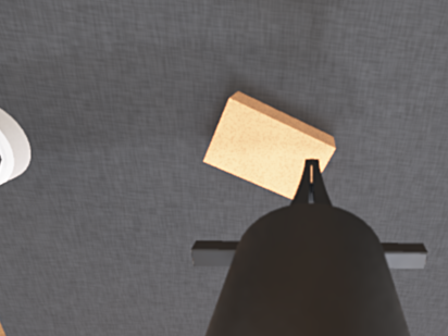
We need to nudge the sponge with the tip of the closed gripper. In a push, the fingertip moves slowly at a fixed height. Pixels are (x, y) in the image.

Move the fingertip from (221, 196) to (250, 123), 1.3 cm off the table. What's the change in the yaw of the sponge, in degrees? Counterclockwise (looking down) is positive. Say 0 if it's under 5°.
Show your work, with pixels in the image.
In the image, it goes mostly up.
The center of mass is at (271, 148).
The push's line passes left of the center of mass.
Pushing up, left of the center of mass, turns it clockwise.
Answer: -41
